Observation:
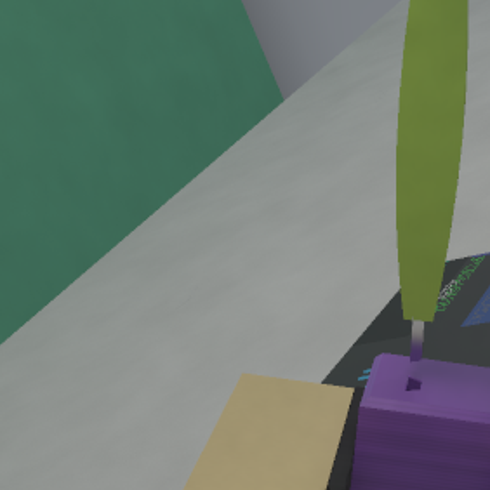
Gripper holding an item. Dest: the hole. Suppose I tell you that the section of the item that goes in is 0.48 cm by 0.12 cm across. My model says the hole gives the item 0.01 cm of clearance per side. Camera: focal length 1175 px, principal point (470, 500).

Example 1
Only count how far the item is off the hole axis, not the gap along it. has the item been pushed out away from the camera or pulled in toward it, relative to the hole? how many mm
pushed out away from the camera, 4.7 mm

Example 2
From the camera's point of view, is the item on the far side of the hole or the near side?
The far side

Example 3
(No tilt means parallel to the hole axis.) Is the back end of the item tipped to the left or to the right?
left

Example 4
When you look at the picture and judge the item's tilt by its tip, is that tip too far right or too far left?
The tip is too far right.

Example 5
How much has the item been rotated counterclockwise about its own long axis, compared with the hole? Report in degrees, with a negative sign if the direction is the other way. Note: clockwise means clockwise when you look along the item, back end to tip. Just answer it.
0

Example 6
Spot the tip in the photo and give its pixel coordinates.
(416, 356)

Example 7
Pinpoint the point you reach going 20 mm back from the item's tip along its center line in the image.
(428, 173)

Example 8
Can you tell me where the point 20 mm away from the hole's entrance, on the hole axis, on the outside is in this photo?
(437, 198)

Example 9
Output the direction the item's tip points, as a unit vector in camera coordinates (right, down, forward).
[-0.08, 0.92, 0.39]

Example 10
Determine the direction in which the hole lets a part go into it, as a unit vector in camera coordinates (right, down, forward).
[-0.14, 0.91, 0.38]

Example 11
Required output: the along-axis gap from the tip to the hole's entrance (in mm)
1.7

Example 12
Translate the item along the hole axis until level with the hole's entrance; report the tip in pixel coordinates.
(414, 371)

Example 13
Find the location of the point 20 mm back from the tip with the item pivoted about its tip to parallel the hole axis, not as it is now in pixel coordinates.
(439, 174)

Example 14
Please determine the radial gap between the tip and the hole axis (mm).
4.7
